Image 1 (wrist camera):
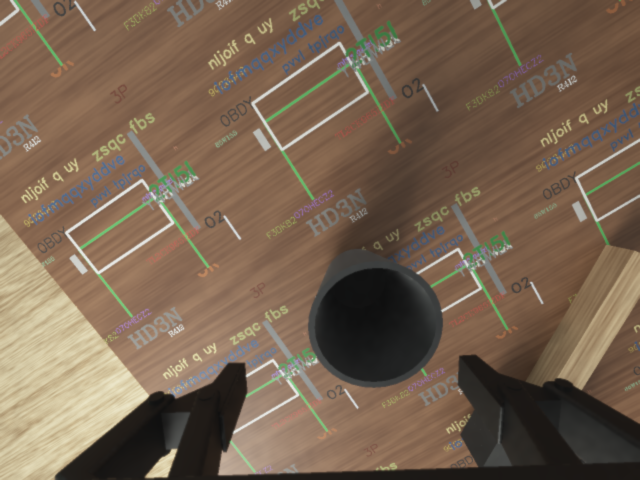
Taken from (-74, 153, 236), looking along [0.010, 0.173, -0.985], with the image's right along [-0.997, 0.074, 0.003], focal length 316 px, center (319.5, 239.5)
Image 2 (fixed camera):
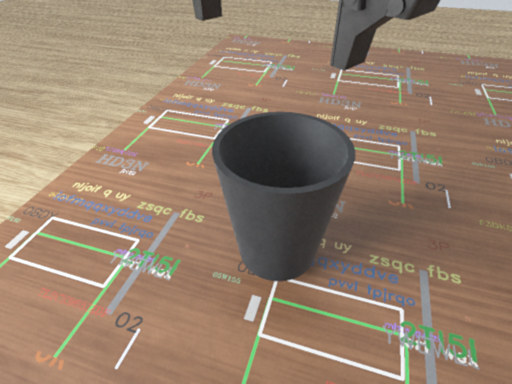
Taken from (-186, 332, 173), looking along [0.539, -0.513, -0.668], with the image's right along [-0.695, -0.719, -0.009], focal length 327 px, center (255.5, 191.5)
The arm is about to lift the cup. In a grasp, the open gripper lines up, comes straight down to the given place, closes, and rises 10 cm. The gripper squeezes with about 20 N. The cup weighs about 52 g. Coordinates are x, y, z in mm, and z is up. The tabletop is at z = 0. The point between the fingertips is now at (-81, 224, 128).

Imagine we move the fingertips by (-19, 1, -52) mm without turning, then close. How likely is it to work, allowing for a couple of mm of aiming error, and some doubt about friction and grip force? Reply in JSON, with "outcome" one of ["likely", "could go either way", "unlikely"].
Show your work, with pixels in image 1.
Open fingertips: (303, 318) and (450, 313)
Their height above the table: 76 mm
Way in: clear.
The fingers overlap it by 6 mm from their tips.
Width at the pads: 69 mm
Once gripped, the pads press on it head-on.
Weight: about 52 g
Center of mass: (363, 297), 4 mm horizontally from the middle of where it's gripped
The pads can hold that.
Answer: {"outcome": "likely"}
